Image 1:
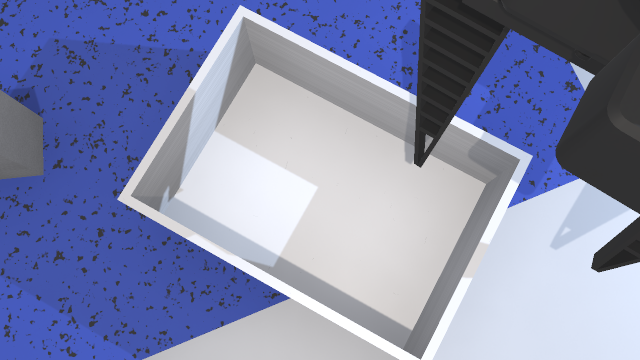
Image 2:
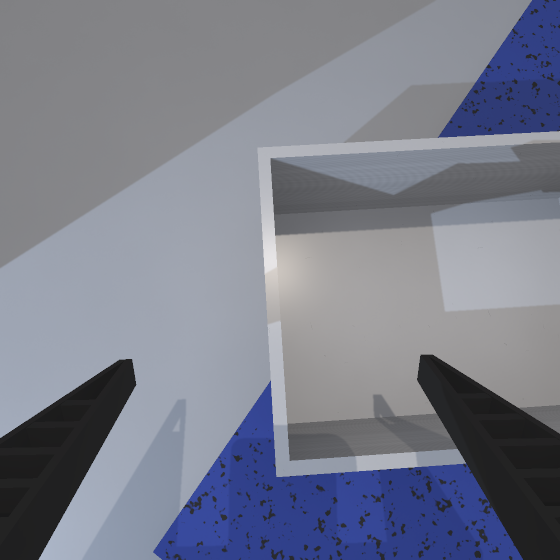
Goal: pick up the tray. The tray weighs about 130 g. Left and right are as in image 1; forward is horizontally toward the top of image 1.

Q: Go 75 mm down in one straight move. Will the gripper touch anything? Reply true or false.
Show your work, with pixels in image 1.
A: Path of the gripper's tip: [506, 210] to [462, 232]
Height above the table: 67 mm to -8 mm
After 43 mm, a finger hits the tray at [408, 101].
Answer: true
